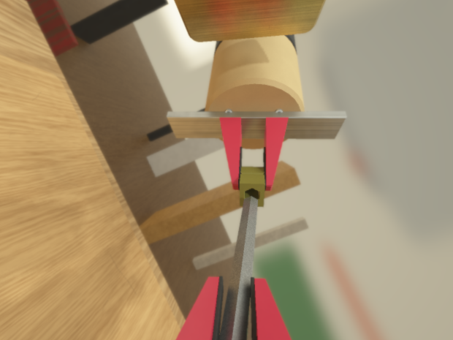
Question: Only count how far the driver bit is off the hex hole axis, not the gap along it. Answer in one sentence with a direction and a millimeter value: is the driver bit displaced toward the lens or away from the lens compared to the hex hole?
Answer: It is displaced 1.5 mm away from the lens.
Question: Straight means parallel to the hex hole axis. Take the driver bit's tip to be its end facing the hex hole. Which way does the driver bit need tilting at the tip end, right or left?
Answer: Left
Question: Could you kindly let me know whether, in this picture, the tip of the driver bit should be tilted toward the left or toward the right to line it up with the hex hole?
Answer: The tip should be tilted toward the left.
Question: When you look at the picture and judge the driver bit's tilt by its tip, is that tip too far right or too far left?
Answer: The tip is too far right.
